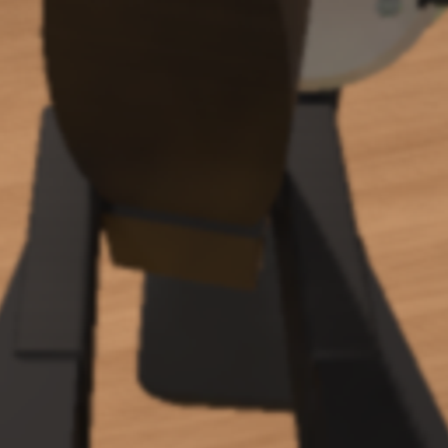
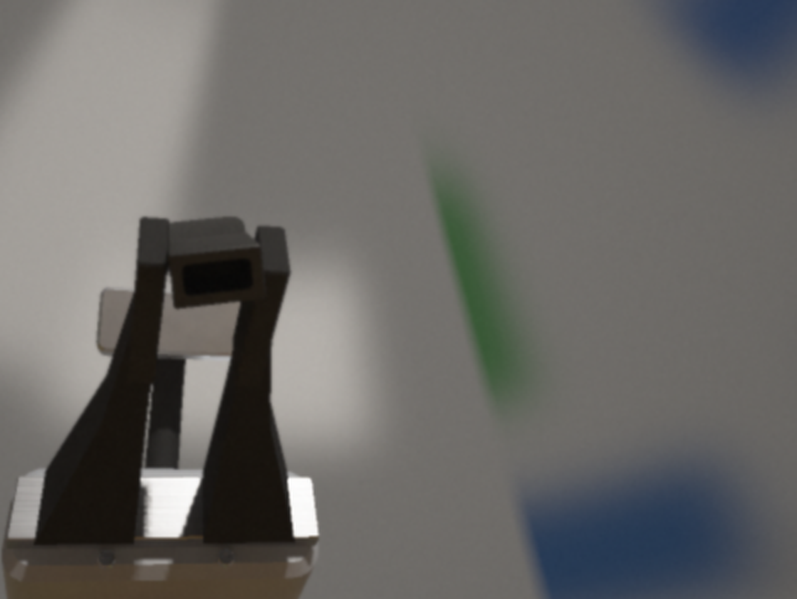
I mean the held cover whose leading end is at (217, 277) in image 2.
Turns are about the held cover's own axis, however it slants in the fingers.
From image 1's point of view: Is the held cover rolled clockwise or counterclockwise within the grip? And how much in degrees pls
11° clockwise
